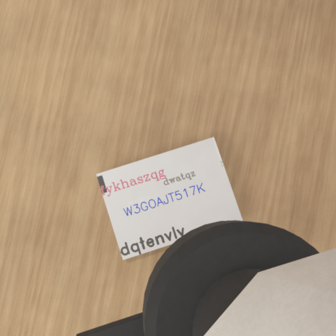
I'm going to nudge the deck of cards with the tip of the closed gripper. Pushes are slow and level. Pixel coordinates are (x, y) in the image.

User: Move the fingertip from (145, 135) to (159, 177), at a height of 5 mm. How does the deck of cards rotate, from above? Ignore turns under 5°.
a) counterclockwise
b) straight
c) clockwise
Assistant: b
